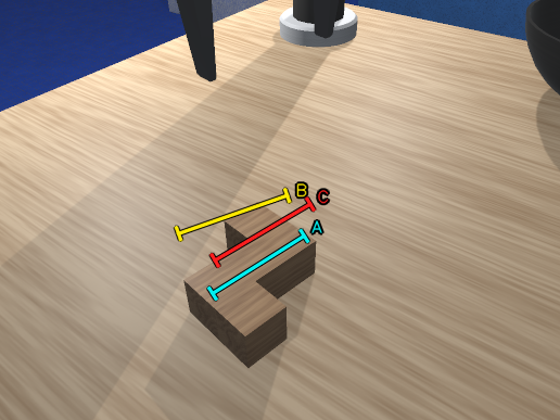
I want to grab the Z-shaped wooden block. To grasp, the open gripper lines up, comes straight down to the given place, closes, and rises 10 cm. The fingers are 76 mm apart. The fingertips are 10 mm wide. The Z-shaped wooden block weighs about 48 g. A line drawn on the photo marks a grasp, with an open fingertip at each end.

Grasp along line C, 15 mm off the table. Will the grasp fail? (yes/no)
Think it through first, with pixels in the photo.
Open fingertips: (215, 260) and (310, 204)
Way in: clear.
The fingers overlap it by 10 mm from their tips.
Width at the pads: 26 mm
Once gripped, the pads press on it head-on.
Weight: about 48 g
Center of mass: (253, 276), 32 mm horizontally from the middle of where it's gripped
The pads can hold that.
Answer: no
